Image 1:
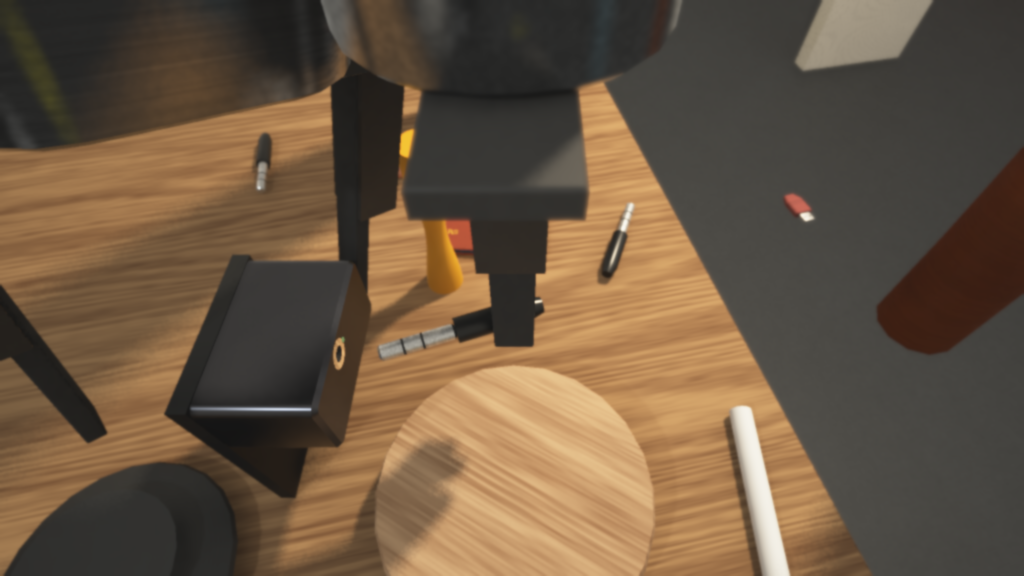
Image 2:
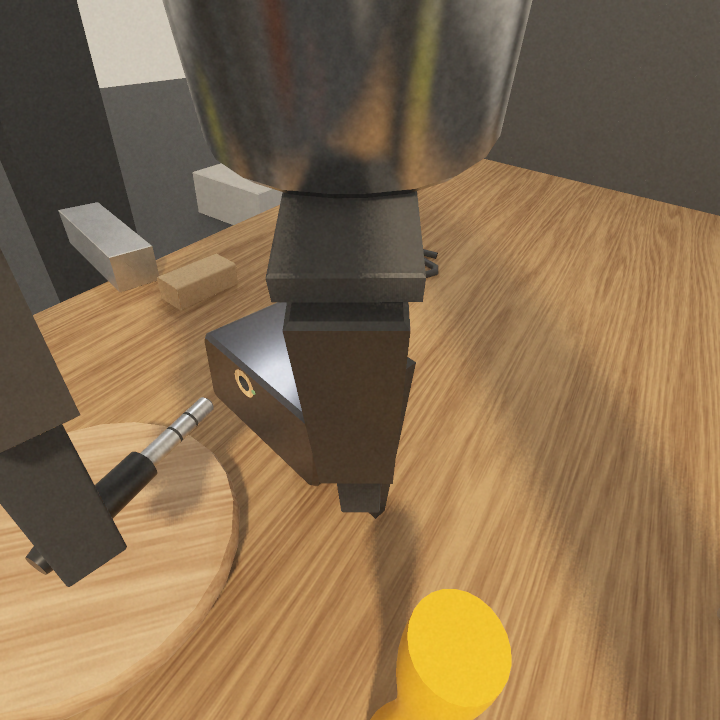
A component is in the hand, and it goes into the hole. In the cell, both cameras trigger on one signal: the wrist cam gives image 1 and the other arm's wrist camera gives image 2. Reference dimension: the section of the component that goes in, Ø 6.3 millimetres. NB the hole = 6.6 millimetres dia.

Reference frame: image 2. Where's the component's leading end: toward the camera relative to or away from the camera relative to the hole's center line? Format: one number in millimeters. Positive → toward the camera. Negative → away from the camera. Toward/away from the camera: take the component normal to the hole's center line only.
0.0

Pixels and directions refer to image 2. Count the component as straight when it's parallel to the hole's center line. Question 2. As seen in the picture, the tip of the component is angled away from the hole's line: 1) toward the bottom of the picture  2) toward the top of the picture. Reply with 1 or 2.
2

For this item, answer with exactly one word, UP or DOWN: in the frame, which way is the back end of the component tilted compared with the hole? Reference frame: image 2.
DOWN

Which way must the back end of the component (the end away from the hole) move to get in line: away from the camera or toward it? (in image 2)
Away from the camera

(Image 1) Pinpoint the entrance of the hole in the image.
x=339, y=353

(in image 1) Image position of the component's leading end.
x=378, y=353

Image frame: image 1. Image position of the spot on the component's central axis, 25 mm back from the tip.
x=443, y=334

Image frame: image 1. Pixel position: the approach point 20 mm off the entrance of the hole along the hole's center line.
x=391, y=353

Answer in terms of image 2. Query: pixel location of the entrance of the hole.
x=244, y=383

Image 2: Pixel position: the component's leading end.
x=208, y=402

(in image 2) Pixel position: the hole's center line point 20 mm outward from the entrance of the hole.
x=195, y=409

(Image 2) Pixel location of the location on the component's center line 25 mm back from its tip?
x=155, y=452

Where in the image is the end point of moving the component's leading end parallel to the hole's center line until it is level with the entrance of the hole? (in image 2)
x=244, y=383

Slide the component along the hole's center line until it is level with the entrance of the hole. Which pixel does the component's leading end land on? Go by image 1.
x=339, y=353
